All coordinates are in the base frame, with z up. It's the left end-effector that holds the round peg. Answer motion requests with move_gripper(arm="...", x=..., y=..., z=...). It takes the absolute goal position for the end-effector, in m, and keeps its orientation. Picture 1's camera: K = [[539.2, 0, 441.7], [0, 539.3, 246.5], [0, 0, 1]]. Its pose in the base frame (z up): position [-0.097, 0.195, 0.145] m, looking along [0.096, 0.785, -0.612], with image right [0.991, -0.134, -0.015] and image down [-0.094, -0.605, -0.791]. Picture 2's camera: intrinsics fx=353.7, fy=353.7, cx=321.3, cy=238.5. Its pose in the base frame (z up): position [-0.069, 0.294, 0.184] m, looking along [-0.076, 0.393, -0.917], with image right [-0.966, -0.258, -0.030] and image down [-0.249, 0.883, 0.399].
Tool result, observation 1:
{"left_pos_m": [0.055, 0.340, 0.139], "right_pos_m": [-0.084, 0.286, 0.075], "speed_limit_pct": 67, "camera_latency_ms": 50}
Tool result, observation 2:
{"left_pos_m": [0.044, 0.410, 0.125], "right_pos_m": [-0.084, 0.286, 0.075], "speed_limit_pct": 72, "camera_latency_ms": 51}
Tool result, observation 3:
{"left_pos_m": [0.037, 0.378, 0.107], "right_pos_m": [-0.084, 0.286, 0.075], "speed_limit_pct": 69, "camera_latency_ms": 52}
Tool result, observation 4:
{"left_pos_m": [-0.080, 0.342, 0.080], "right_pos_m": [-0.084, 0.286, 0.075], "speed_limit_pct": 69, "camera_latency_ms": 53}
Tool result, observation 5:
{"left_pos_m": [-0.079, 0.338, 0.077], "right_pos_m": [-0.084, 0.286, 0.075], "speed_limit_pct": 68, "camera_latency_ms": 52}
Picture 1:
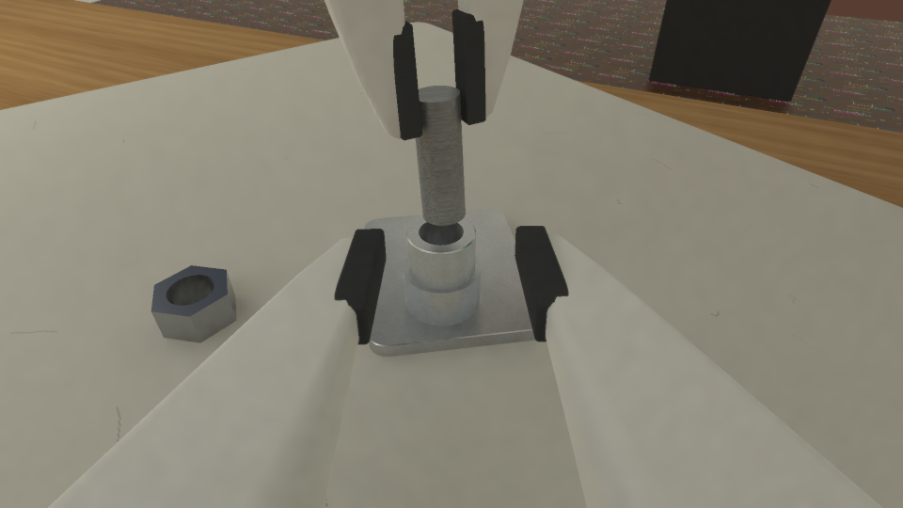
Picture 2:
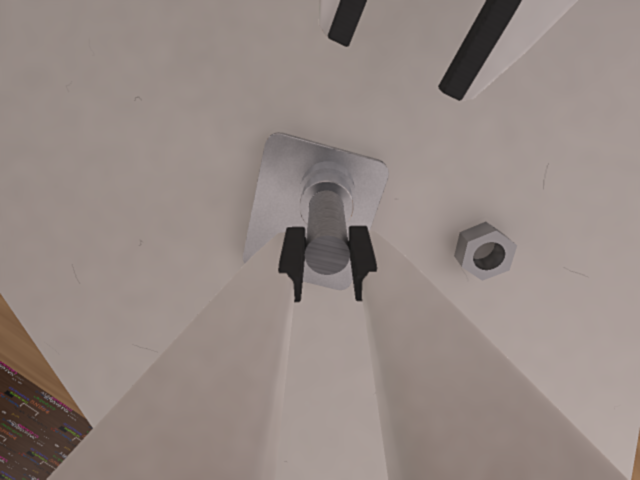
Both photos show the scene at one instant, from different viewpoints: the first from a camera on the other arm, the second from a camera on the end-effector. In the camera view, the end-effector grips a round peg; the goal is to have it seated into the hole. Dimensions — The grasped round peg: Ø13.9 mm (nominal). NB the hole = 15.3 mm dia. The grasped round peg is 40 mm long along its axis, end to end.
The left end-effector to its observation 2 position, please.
move_gripper(arm="left", x=0.044, y=0.410, z=0.125)

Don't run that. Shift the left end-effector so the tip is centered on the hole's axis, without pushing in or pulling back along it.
move_gripper(arm="left", x=-0.080, y=0.341, z=0.077)

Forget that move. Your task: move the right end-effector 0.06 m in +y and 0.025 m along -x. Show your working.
Now at [-0.084, 0.286, 0.075]
Move by [-0.025, 0.060, 0.000]
x: -0.084 - 0.025 = -0.109
y: 0.286 + 0.060 = 0.346
z: 0.075 + 0.000 = 0.075
So: move_gripper(arm="right", x=-0.109, y=0.346, z=0.075)
